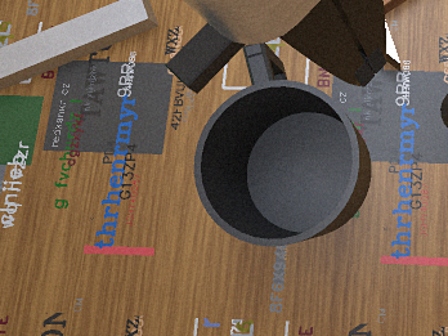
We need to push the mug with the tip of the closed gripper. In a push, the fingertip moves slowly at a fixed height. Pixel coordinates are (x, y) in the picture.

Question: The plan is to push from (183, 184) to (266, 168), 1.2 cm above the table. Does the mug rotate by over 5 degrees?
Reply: No
